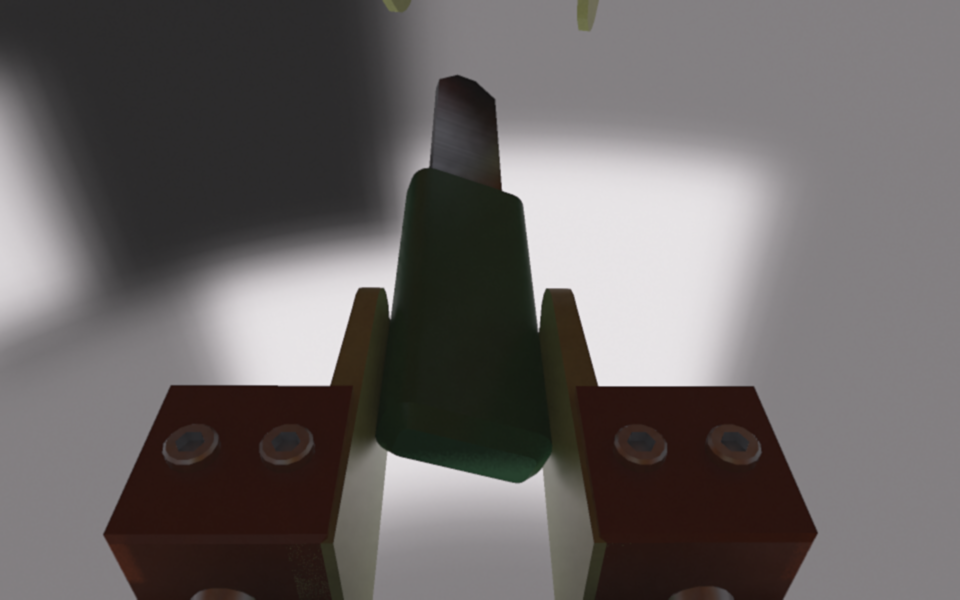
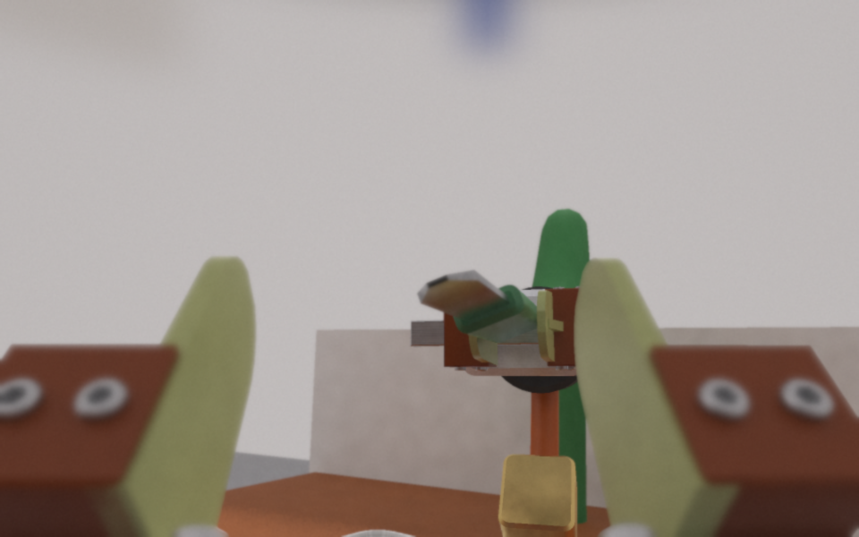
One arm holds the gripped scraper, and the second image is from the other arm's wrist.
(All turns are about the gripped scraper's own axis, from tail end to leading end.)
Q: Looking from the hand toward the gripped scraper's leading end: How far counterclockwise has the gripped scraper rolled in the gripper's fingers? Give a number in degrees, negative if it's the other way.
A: -20
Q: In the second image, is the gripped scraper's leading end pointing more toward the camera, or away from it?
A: toward
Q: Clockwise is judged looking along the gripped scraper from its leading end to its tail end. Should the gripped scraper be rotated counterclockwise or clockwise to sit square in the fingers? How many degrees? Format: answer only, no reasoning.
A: clockwise, 20°
